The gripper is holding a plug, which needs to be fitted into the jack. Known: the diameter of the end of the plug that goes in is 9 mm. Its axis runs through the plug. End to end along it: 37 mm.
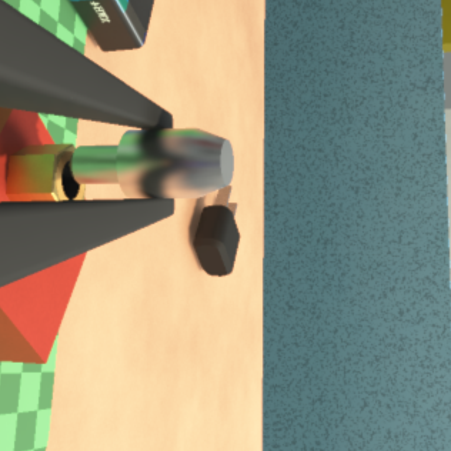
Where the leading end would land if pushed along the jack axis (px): (67, 165)
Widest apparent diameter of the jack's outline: 40 px
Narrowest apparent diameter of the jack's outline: 19 px
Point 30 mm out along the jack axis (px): (190, 177)
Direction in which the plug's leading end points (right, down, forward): [-0.95, 0.02, 0.32]
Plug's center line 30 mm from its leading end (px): (197, 162)
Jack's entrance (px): (71, 180)
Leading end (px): (76, 164)

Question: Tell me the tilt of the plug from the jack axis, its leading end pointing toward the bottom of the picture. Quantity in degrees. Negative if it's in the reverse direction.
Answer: -1

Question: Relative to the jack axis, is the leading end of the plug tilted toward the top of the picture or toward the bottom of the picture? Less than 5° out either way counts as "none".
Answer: none

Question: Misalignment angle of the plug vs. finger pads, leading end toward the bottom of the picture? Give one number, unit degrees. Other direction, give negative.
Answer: -1
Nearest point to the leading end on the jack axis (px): (79, 180)

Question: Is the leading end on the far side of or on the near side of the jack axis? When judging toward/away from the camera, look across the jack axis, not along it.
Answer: Near side

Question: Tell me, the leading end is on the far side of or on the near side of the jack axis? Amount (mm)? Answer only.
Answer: Near side, 1.4 mm
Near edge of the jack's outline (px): (61, 180)
